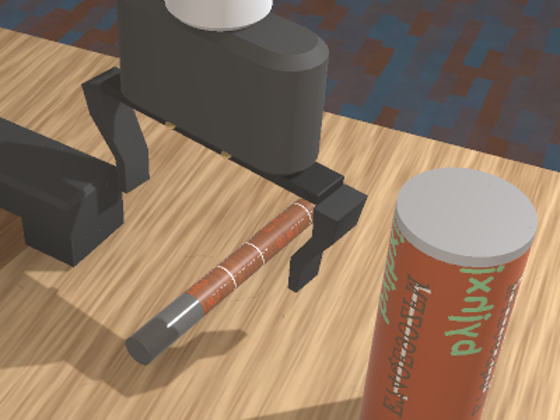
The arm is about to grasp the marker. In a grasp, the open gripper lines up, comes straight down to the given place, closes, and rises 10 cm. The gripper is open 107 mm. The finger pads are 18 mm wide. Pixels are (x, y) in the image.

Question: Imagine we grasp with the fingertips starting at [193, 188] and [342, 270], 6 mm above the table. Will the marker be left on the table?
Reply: No.
